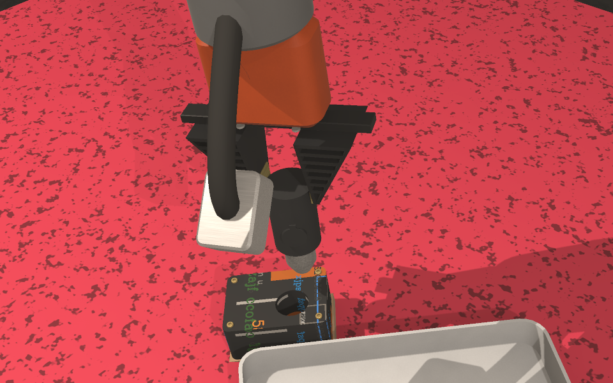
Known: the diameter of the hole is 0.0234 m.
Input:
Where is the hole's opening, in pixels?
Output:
[291, 302]
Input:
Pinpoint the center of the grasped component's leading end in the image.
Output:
[302, 267]
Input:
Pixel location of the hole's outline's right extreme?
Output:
[308, 298]
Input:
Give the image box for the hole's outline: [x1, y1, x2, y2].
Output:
[275, 290, 308, 315]
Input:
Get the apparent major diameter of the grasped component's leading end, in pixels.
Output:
18
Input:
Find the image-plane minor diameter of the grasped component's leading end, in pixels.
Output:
13
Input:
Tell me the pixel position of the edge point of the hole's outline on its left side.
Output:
[275, 306]
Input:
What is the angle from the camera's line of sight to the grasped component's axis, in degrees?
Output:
44
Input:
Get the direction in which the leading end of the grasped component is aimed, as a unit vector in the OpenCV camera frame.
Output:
[0.11, 0.75, 0.65]
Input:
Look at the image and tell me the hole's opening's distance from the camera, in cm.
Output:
54.9 cm
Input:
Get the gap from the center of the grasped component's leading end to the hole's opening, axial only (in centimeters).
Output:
2.37
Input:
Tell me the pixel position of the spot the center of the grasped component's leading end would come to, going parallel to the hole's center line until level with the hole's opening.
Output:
[307, 290]
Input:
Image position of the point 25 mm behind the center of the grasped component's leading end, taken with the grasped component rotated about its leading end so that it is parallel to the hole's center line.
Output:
[297, 241]
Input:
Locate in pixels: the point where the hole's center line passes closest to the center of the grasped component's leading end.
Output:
[286, 279]
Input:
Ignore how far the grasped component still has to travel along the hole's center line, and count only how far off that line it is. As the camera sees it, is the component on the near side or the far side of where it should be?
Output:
the far side
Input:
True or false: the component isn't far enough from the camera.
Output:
False
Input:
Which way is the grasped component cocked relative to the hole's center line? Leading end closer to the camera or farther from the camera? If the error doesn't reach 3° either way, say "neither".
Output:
neither
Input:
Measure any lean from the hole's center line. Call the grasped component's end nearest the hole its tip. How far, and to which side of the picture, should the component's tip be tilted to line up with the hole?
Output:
2° to the right
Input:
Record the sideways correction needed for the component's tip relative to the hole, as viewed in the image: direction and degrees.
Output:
Right, 2°
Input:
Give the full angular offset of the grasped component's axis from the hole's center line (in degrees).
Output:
2
